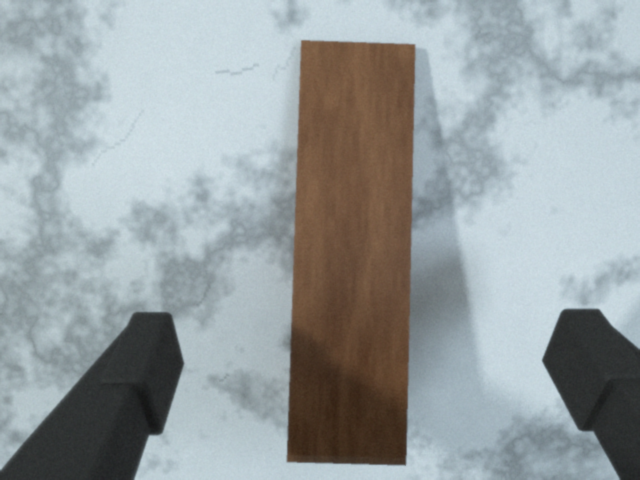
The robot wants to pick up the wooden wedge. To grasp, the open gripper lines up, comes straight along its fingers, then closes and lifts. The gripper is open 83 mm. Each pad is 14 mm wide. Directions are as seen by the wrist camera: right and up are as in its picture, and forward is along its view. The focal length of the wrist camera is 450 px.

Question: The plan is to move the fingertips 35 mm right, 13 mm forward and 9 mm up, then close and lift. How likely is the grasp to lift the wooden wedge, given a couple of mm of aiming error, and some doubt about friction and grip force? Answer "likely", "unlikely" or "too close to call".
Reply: unlikely
